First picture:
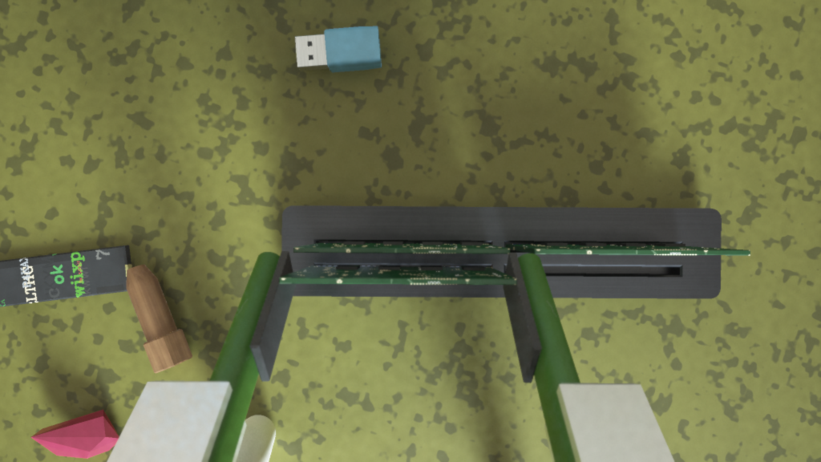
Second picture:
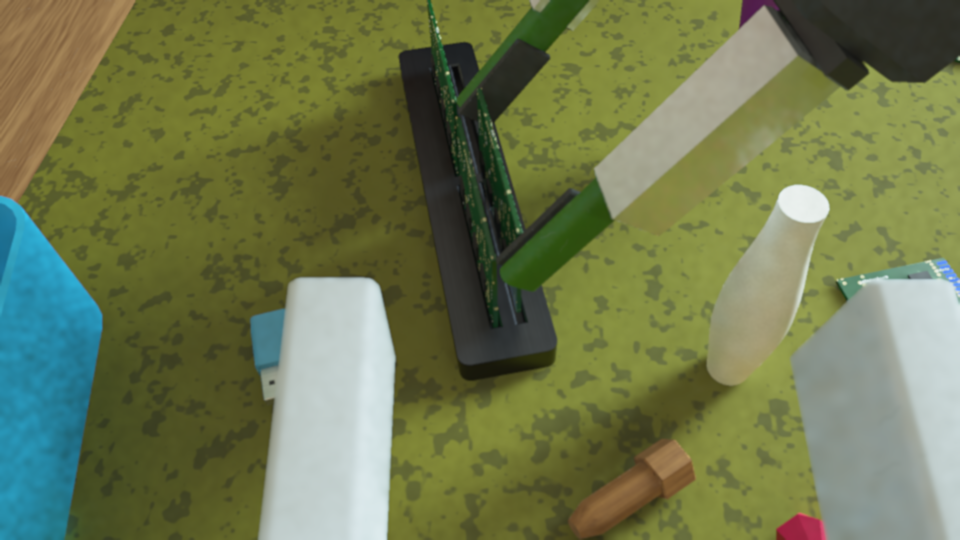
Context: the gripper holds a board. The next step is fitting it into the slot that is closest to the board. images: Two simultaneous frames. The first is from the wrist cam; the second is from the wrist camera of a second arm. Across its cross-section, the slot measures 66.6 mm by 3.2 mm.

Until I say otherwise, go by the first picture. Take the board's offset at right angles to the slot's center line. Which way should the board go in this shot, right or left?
It should go right.

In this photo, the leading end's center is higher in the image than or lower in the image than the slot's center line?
Higher

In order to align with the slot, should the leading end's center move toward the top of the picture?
No

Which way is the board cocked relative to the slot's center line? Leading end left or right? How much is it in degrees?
0°

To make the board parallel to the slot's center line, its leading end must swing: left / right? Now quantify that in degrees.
0°
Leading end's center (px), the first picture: [400, 267]
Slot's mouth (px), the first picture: [403, 269]
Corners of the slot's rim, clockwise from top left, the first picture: [315, 264], [490, 265], [490, 274], [315, 273]
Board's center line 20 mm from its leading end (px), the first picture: [399, 273]
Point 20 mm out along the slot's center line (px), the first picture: [402, 274]
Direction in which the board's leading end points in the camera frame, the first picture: [0.00, -0.01, 1.00]
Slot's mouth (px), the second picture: [501, 247]
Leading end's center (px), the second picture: [499, 238]
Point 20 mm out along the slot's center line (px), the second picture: [501, 212]
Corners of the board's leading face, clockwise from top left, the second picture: [481, 176], [485, 176], [520, 309], [515, 310]
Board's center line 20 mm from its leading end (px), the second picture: [498, 202]
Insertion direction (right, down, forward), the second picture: [0.03, 0.59, 0.81]
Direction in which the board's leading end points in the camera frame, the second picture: [0.03, 0.59, 0.81]
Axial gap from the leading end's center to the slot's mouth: 6.3 mm
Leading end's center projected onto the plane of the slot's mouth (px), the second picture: [499, 249]
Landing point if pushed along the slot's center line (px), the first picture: [401, 266]
